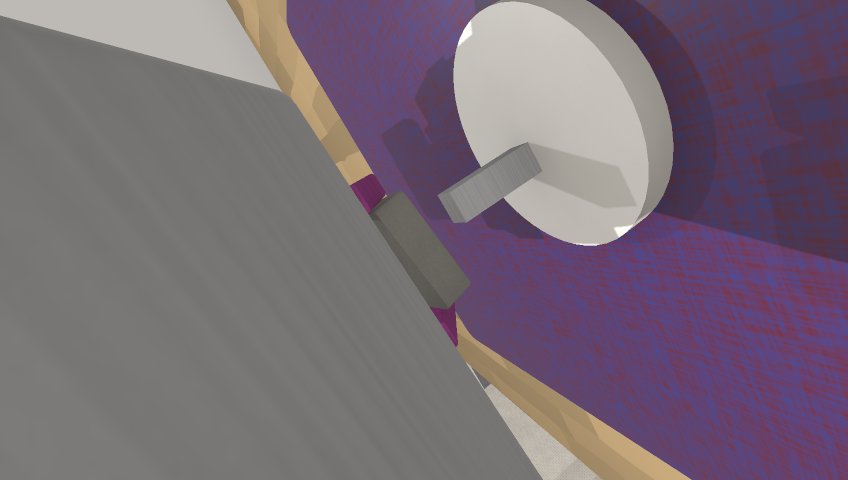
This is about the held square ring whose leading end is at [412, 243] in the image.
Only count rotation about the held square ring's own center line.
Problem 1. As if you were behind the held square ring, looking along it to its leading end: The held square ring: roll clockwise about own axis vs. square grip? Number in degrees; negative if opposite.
0
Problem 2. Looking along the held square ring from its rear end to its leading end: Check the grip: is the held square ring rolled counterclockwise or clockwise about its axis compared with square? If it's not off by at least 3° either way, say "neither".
neither
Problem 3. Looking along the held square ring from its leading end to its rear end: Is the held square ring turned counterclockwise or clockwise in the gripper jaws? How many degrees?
0°
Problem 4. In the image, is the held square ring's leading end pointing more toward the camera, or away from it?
away
